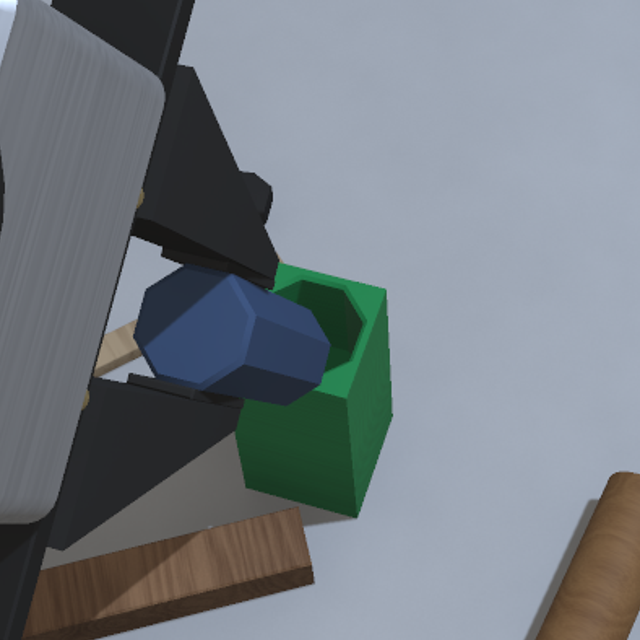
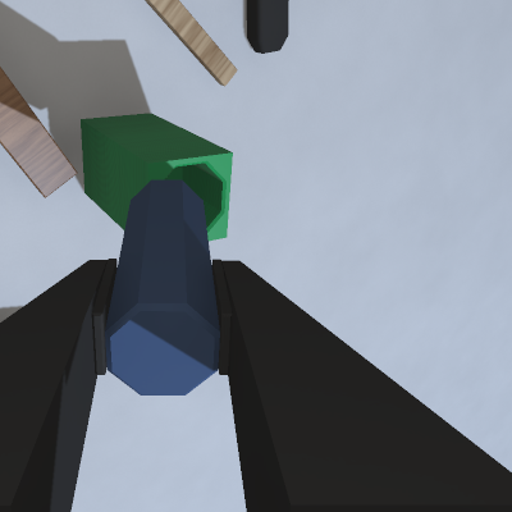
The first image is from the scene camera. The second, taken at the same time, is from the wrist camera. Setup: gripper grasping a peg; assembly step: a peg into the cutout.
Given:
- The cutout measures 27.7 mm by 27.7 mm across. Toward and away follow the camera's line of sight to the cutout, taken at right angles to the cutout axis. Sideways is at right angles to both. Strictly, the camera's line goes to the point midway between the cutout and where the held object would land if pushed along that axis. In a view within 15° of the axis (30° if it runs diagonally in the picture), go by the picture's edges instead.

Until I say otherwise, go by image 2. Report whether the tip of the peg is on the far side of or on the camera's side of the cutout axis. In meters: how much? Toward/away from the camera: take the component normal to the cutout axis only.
0.0110 m to the camera's side
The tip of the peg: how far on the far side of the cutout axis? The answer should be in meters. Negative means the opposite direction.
-0.0110
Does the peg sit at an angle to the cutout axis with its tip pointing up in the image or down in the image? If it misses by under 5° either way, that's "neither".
up
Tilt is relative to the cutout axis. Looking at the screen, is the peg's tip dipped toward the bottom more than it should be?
No
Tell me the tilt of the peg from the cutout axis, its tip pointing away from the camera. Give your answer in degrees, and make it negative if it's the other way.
21.7
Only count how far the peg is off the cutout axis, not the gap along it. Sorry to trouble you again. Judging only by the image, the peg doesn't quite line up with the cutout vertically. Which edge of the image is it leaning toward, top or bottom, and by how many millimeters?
Bottom, 7.5 mm
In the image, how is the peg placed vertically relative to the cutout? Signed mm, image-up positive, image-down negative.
-7.5 mm
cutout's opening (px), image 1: [304, 326]
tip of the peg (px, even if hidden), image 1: [280, 353]
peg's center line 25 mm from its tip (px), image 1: [256, 346]
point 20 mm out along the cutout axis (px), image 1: [299, 284]
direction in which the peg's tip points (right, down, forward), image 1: [0.14, 0.21, 0.97]
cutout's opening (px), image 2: [190, 203]
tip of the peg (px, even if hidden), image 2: [166, 213]
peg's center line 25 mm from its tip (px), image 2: [165, 244]
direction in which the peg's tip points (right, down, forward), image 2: [-0.01, -0.47, 0.88]
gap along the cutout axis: 0.0077 m
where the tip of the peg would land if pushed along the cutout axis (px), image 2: [157, 205]
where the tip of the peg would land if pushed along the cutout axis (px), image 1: [282, 369]
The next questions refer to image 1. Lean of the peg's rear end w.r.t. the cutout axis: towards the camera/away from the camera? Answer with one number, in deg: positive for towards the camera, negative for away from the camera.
24.9
